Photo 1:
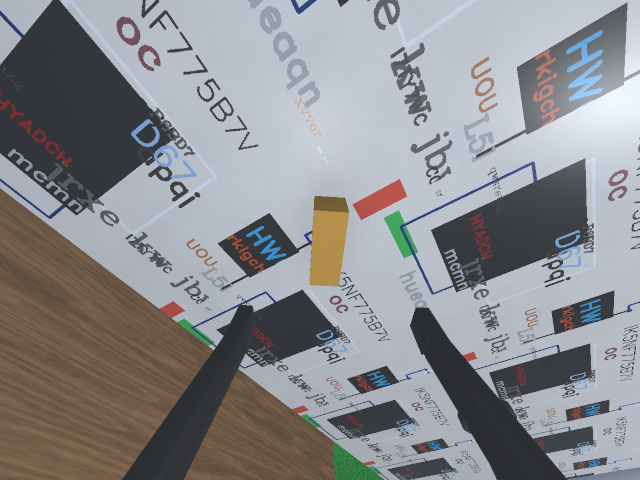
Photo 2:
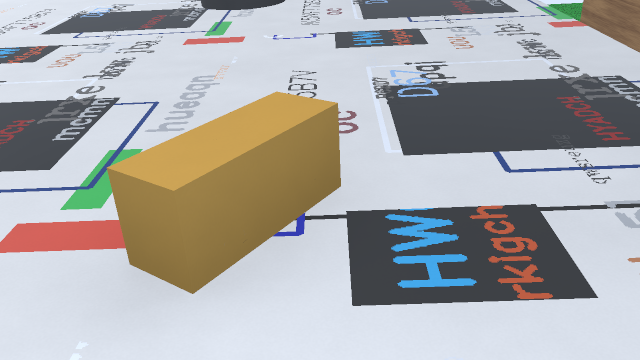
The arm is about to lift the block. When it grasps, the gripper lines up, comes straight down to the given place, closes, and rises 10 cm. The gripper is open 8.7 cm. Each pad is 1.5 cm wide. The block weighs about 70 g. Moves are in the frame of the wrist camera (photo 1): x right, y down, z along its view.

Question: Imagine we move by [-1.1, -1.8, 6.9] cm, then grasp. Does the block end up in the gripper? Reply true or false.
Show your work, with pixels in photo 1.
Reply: Open fingertips: [264, 268] and [368, 269]
Their height above the table: 5.1 cm
Way in: clear.
Between the pads: nothing. They close 1.7 cm short of it.
Answer: false
